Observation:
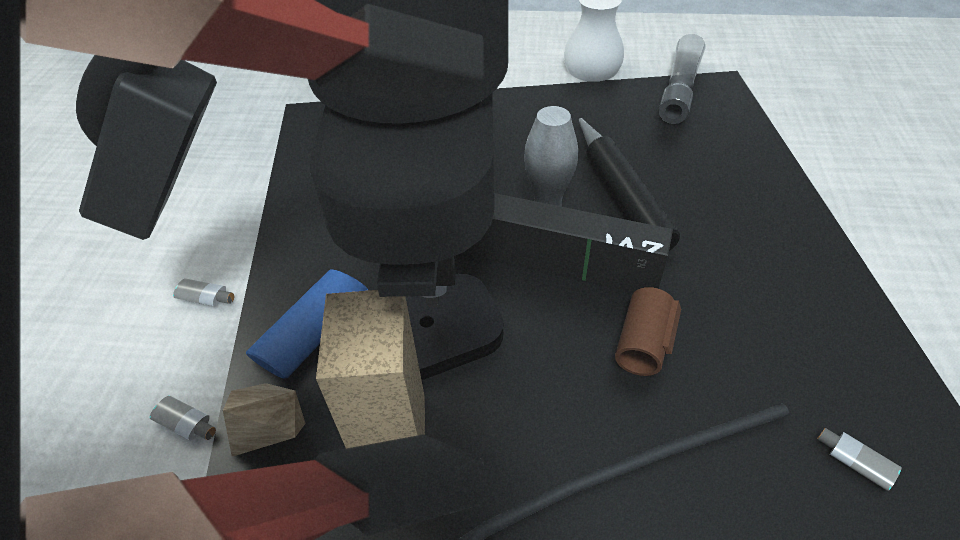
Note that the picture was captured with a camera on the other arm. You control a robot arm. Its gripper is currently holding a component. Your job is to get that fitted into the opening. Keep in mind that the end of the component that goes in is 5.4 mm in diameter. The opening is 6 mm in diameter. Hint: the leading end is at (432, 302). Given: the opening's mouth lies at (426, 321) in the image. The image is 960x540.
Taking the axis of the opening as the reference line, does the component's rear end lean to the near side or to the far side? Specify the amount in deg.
Can't tell exactly from this view: somewhere between 8.0 degrees to the near side and 23.0 degrees to the far side. A closer look or another angle would help.
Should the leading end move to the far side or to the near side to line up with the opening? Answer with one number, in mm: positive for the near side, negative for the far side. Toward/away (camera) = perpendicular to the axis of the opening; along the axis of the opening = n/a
1.7
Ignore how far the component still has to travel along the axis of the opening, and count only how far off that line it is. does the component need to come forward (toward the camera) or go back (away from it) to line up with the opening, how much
forward, 1.7 mm
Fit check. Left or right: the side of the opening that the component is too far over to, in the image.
Right
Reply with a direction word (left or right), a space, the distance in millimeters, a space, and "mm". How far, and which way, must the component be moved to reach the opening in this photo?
left 3.4 mm
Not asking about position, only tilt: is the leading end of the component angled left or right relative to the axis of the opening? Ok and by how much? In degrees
Unclear from this view: somewhere between 26.0 degrees left and 5.0 degrees right. I'd look again from closer, or from another side.
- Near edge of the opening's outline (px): (427, 326)
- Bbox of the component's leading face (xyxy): [425, 298, 438, 307]
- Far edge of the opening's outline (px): (426, 316)
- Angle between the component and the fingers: 12.3 degrees
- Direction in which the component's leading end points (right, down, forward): [-0.13, 0.76, 0.64]
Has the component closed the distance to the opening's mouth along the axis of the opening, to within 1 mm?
No
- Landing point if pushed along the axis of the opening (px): (434, 317)
